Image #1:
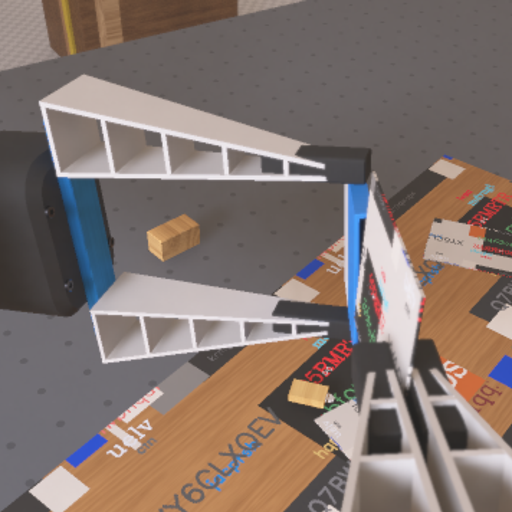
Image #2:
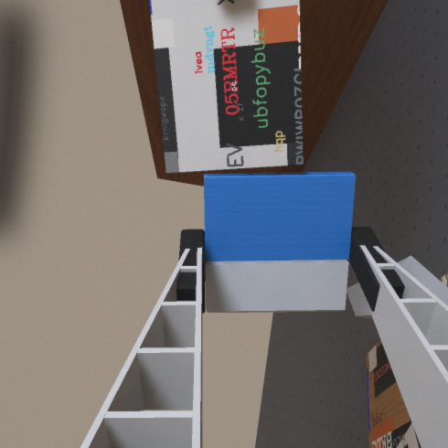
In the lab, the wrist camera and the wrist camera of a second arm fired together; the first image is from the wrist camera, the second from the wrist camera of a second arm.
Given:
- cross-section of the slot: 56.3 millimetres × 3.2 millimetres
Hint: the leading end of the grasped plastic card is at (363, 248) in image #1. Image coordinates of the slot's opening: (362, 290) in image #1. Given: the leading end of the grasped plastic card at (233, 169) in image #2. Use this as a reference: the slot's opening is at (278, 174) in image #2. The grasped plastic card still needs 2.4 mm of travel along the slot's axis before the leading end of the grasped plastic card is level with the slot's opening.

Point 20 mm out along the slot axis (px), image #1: (367, 321)
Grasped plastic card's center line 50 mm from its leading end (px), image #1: (384, 322)
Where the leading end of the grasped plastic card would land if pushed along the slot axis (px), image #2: (233, 174)
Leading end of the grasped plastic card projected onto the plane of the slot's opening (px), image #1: (363, 245)

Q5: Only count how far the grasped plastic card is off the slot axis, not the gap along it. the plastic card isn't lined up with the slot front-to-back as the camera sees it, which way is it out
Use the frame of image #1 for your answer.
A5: forward, toward the camera

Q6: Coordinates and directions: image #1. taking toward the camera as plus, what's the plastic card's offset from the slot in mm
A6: +17.7 mm

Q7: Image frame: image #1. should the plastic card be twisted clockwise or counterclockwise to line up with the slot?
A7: counterclockwise

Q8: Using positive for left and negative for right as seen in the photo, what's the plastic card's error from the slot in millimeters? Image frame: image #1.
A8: -2.6 mm

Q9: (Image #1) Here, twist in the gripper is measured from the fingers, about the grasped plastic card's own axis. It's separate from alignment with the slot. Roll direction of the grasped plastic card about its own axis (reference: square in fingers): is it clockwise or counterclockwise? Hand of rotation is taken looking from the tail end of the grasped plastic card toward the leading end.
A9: Clockwise

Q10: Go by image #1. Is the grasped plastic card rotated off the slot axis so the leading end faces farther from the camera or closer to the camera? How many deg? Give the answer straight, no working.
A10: Farther, 3°

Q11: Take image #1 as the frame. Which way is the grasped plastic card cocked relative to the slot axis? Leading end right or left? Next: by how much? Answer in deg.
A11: Left, 3°

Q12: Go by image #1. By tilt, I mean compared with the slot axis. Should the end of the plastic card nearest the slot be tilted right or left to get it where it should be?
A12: right

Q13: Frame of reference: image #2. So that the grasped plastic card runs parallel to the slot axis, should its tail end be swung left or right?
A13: Right
